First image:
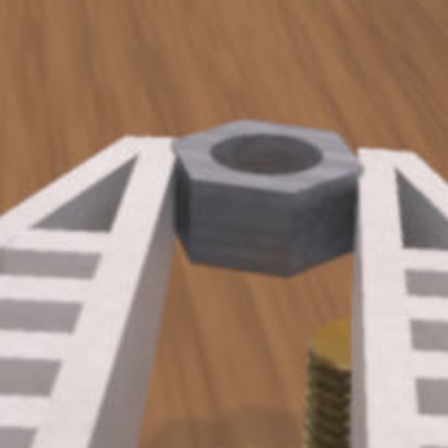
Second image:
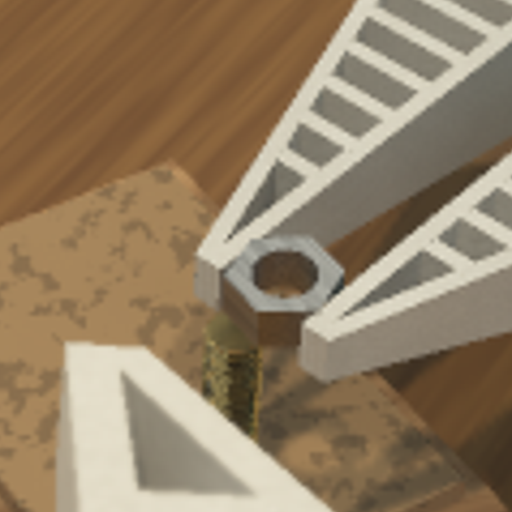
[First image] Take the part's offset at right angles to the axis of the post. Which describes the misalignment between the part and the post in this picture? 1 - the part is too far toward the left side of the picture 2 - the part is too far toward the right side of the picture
1
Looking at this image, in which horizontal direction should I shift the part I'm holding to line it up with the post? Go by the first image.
To the right.
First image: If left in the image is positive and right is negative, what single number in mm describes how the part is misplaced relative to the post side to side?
+7.7 mm
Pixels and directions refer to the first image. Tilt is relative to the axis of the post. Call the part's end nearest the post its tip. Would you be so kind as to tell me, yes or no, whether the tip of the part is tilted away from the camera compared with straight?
No
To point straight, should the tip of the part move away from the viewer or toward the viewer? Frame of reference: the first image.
away
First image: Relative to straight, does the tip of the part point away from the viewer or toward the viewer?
toward
